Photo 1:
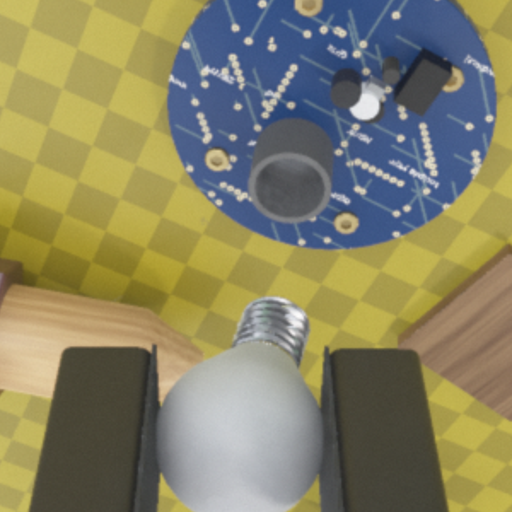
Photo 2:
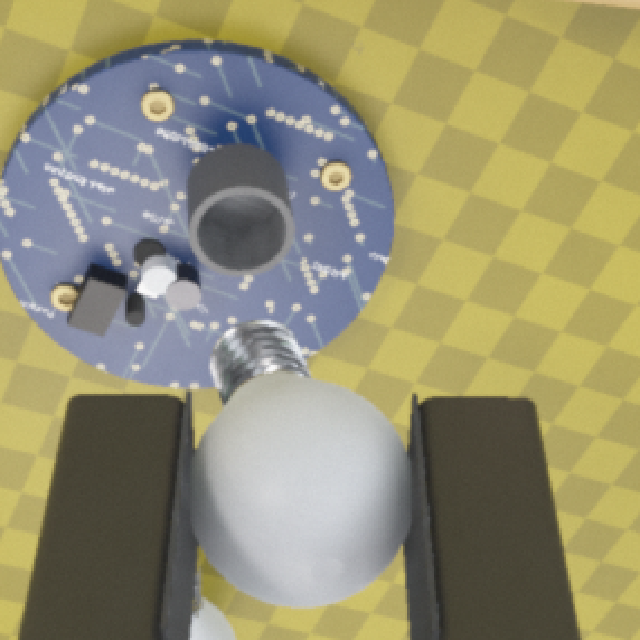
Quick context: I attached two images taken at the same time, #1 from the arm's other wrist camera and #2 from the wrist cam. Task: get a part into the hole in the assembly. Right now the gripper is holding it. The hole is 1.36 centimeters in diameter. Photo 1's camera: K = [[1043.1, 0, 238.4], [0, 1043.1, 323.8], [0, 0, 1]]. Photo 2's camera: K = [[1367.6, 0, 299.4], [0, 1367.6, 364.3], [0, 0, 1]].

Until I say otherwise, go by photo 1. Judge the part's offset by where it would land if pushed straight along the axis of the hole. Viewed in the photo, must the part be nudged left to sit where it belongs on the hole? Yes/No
Yes
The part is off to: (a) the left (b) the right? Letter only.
b
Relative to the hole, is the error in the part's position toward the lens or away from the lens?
Away from the lens
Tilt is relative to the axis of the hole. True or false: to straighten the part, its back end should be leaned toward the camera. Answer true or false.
true
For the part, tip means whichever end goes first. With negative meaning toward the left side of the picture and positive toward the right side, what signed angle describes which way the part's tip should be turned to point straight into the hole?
-7°
